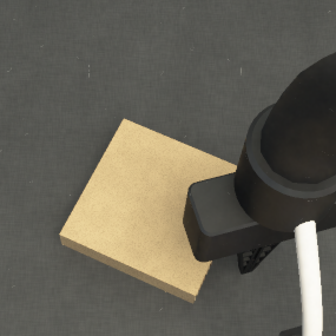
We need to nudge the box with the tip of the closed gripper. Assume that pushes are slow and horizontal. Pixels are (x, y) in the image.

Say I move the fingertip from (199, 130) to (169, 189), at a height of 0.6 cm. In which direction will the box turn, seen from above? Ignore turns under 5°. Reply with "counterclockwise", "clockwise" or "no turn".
no turn
